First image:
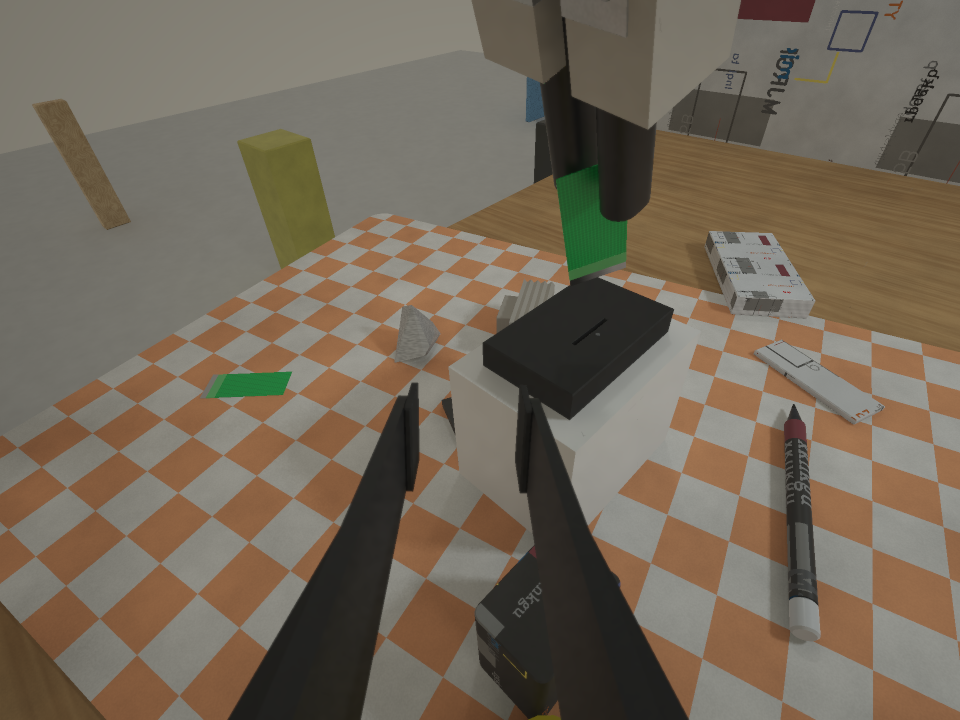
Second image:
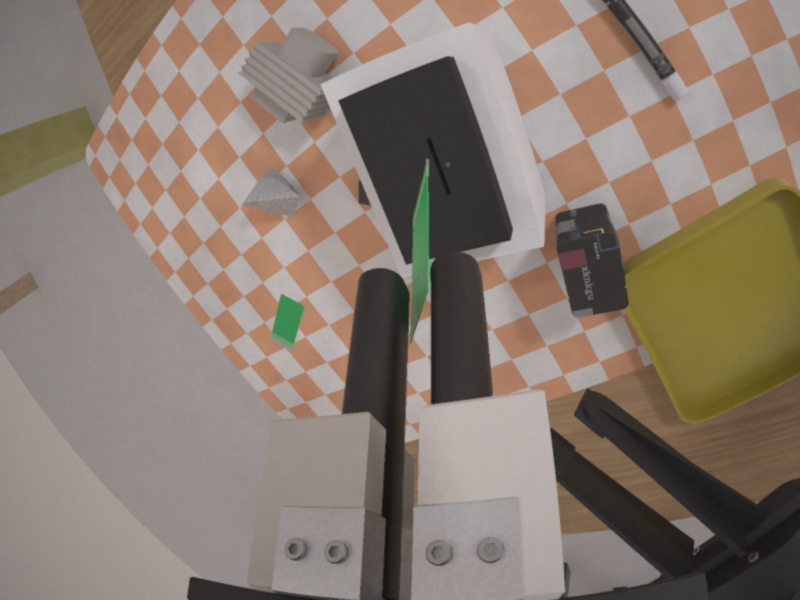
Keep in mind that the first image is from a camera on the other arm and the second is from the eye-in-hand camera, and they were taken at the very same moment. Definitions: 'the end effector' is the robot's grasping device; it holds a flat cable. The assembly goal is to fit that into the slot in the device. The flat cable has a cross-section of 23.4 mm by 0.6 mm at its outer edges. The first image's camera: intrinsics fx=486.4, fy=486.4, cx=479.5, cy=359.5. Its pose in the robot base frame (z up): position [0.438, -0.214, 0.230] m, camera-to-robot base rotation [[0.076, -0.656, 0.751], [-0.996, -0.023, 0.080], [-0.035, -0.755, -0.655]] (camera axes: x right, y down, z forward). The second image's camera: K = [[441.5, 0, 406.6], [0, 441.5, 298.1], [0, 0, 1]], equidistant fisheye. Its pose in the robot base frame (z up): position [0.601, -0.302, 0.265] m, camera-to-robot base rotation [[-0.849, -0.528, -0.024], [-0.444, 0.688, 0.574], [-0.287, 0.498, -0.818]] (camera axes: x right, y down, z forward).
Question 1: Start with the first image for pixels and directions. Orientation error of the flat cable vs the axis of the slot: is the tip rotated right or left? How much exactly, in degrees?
6° right

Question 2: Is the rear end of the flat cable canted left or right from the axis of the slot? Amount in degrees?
6° left

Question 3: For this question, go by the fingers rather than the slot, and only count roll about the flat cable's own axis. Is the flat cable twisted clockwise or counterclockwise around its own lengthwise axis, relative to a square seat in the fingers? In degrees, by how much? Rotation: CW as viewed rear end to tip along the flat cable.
28° clockwise

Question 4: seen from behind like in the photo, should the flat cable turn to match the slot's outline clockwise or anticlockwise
anticlockwise

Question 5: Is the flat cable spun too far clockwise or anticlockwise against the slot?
clockwise

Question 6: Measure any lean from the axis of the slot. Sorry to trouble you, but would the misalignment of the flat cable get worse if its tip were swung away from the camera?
Yes

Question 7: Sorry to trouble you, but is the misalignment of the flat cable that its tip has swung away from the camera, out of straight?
Yes
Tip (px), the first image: (597, 276)
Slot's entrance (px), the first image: (590, 331)
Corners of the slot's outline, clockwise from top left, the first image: (571, 343), (604, 318), (607, 319), (575, 344)
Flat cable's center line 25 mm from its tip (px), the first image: (595, 235)
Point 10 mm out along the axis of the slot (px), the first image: (592, 312)
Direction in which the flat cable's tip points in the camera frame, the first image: [0.24, 0.45, 0.86]
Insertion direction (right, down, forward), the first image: [0.04, 0.75, 0.66]
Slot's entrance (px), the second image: (438, 167)
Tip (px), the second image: (420, 186)
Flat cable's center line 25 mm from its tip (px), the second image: (419, 235)
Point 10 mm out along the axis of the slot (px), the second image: (432, 173)
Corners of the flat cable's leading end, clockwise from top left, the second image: (426, 159), (428, 159), (415, 211), (413, 211)
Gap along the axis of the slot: 28.2 mm
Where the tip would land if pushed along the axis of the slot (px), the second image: (438, 167)
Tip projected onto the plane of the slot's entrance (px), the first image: (590, 331)

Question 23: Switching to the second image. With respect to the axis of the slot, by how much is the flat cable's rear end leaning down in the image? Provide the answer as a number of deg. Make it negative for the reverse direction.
19

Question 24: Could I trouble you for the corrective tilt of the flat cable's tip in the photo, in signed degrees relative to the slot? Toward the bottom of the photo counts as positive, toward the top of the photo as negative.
+19°
